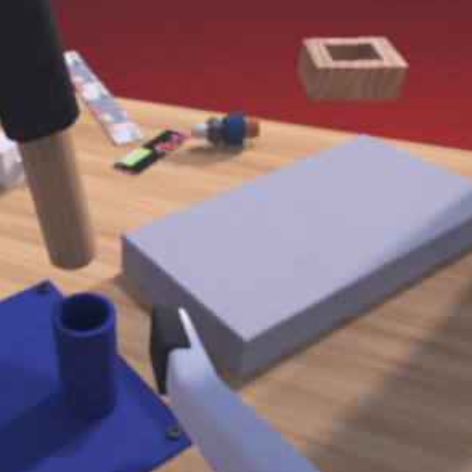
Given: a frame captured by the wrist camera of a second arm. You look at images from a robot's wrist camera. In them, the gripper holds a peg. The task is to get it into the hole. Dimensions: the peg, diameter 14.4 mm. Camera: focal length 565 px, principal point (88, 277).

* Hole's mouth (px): (83, 313)
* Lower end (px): (75, 260)
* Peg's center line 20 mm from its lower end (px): (59, 199)
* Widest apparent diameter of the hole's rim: 52 px
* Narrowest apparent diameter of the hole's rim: 36 px
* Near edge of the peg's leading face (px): (76, 270)
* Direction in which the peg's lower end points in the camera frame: [0.20, 0.82, 0.54]
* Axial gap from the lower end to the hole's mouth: 12.9 mm
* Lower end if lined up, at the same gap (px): (80, 279)
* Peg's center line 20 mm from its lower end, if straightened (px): (70, 202)
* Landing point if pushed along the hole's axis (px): (78, 293)

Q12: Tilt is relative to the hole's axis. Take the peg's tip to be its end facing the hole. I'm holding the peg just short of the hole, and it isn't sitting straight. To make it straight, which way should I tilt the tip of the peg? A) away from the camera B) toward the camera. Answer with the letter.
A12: A

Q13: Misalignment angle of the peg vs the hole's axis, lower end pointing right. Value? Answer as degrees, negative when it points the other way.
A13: 8

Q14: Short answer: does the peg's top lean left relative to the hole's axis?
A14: Yes

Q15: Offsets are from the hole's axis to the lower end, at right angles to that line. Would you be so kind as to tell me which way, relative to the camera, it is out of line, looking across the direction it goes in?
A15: Away from the camera
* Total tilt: 11°
